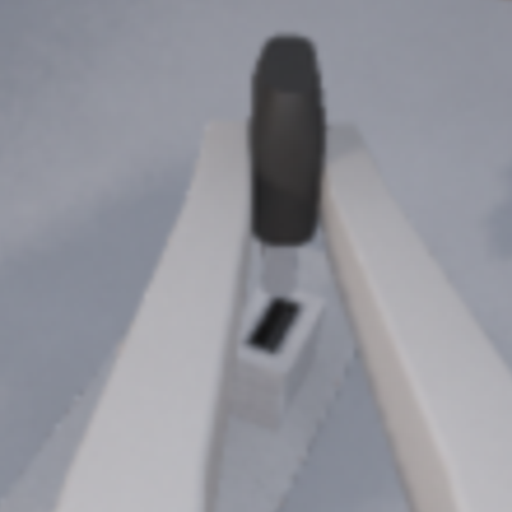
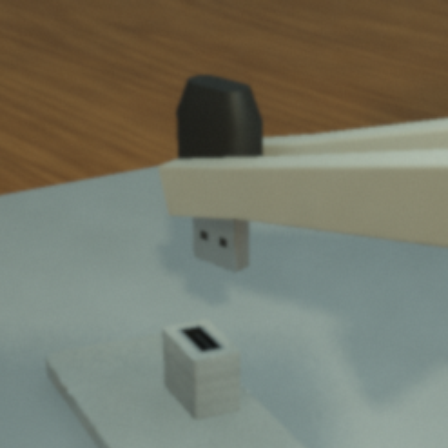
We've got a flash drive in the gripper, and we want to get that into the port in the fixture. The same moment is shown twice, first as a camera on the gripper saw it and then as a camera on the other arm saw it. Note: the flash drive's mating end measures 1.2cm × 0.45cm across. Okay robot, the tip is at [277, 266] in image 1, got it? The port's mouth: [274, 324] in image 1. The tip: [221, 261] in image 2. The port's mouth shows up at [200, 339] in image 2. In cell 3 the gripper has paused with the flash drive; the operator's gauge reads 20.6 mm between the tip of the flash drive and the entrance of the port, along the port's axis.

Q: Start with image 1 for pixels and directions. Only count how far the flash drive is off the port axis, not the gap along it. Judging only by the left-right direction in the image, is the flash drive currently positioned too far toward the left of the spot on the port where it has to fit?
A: Yes

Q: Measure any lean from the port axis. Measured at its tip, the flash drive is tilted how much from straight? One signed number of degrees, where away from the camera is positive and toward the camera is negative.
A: +2°

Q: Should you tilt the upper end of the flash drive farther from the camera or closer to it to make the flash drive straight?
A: farther

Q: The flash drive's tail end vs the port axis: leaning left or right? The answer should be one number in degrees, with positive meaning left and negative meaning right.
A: 3

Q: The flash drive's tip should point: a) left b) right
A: a

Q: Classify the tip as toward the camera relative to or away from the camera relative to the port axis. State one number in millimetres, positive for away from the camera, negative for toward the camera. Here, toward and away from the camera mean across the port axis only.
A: -8.2

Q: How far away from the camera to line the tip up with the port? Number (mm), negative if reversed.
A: 8.2

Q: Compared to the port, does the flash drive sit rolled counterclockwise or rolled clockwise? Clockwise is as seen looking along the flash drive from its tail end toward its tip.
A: counterclockwise
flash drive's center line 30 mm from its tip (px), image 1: [288, 98]
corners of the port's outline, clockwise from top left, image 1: [274, 296], [301, 305], [274, 354], [246, 344]
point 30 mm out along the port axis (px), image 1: [294, 182]
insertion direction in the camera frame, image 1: [-0.07, 0.83, 0.55]
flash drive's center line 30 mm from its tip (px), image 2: [219, 113]
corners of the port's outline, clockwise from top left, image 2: [180, 330], [199, 326], [222, 348], [201, 351]
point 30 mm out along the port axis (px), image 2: [198, 206]
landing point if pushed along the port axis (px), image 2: [221, 352]
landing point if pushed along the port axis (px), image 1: [264, 360]
